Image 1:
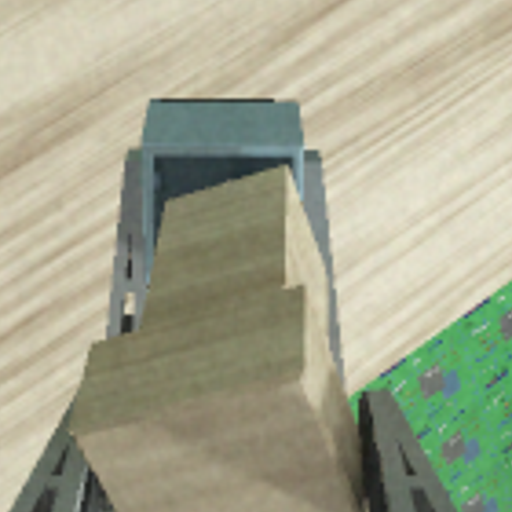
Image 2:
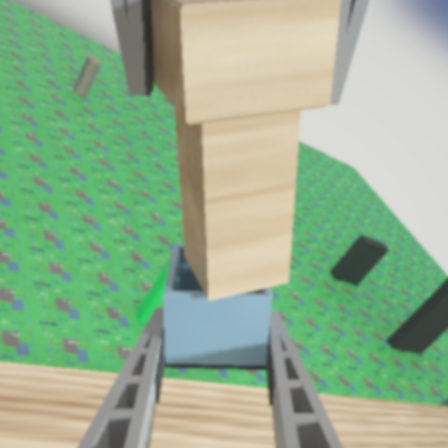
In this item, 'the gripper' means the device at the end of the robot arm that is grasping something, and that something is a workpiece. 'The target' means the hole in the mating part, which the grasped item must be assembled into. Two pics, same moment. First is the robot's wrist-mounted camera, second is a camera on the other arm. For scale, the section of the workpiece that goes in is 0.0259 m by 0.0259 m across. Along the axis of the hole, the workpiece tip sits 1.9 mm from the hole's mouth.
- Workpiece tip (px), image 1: [247, 237]
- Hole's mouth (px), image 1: [222, 220]
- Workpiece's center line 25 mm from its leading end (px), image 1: [242, 301]
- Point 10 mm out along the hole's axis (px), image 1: [221, 240]
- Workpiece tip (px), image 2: [234, 268]
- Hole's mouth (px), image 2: [218, 268]
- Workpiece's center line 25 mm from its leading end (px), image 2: [234, 198]
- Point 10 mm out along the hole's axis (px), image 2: [219, 241]
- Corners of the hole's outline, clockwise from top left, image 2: [179, 247], [258, 249], [263, 292], [172, 289]
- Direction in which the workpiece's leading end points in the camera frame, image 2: [-0.01, 0.79, 0.61]
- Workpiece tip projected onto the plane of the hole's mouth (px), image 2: [234, 273]
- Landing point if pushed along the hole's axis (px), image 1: [247, 233]
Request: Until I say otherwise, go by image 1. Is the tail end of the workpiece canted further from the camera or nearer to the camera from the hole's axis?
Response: Further
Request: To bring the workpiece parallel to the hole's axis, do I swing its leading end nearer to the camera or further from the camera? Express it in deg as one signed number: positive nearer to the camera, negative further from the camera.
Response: -5
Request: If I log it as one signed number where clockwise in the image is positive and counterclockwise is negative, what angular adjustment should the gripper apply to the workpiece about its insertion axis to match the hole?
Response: 20°
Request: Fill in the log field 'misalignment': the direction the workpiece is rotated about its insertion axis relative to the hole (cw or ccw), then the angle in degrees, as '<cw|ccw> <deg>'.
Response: ccw 20
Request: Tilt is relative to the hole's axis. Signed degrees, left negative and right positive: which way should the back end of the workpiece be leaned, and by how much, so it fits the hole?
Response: +3°
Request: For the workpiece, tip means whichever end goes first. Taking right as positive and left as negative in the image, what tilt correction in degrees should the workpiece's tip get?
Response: -3°
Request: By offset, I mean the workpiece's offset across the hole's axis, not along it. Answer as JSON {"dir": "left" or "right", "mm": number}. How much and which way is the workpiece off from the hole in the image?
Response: {"dir": "right", "mm": 5.2}
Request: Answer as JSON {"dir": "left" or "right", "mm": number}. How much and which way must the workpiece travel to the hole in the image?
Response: {"dir": "left", "mm": 5.2}
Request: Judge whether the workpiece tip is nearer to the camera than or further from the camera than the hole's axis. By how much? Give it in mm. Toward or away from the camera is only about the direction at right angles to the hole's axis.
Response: 2.9 mm further
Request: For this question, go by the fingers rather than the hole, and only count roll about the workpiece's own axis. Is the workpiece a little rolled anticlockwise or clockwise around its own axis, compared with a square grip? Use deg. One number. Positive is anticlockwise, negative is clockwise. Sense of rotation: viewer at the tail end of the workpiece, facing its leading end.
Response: 20
